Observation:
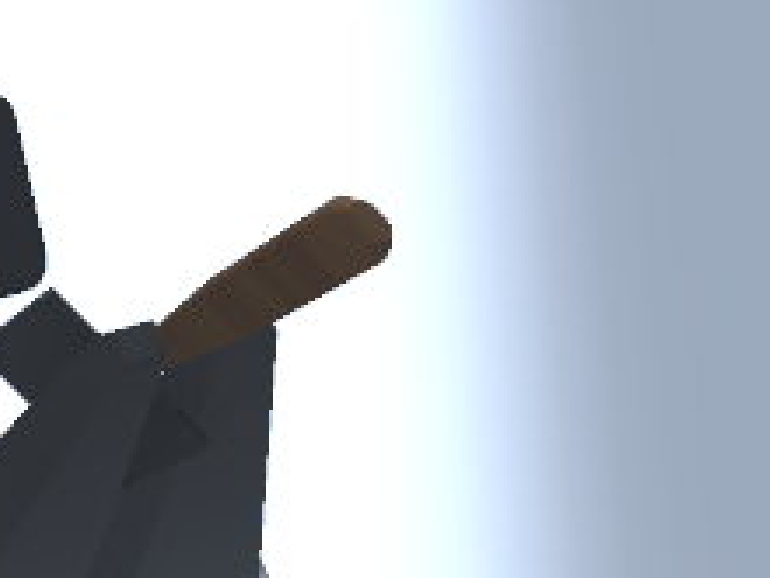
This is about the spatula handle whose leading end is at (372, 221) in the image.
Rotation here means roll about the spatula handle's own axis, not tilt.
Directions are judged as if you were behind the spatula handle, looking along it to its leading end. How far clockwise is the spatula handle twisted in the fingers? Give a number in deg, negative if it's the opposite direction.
30
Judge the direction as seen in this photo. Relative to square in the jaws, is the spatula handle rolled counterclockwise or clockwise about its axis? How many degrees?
counterclockwise, 30°
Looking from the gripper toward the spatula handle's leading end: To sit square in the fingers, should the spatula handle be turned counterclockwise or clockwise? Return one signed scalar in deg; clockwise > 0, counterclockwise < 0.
-30
